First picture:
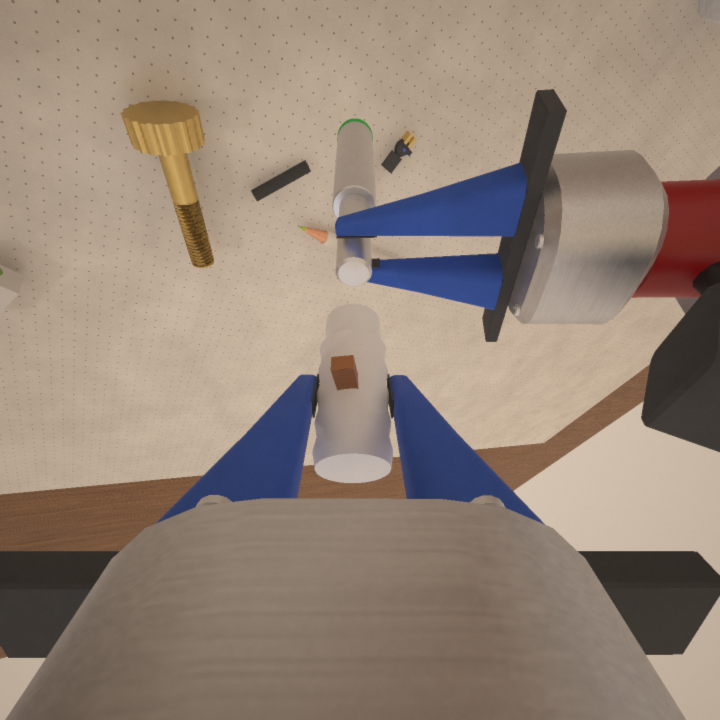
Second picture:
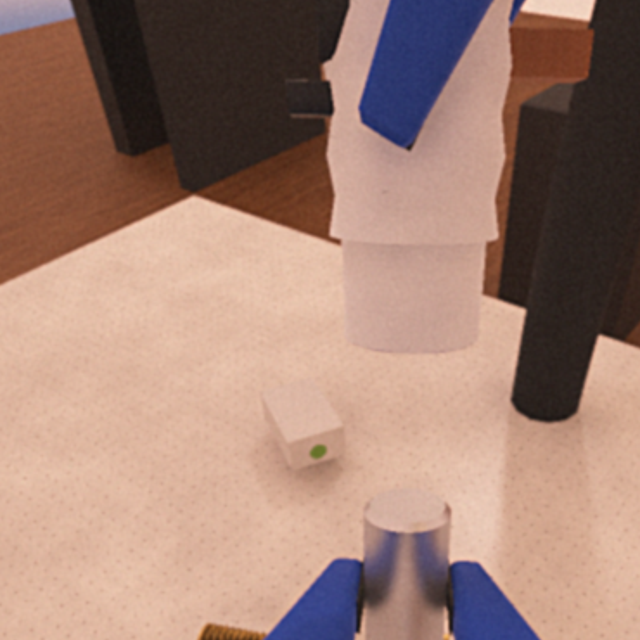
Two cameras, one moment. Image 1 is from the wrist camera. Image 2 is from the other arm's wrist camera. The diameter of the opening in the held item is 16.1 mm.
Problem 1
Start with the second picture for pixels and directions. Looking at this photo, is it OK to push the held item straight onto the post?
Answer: Yes. It's lined up and straight, so slide it straight on.
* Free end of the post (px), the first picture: (353, 274)
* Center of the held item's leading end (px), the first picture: (353, 323)
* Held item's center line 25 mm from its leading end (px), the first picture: (353, 377)
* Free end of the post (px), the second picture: (407, 504)
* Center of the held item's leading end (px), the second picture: (411, 337)
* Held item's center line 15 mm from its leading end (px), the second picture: (414, 226)
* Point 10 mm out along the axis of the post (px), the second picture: (408, 450)
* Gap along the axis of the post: 28.2 mm
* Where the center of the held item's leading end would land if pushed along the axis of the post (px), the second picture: (407, 504)
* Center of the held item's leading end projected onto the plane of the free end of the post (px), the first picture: (353, 274)
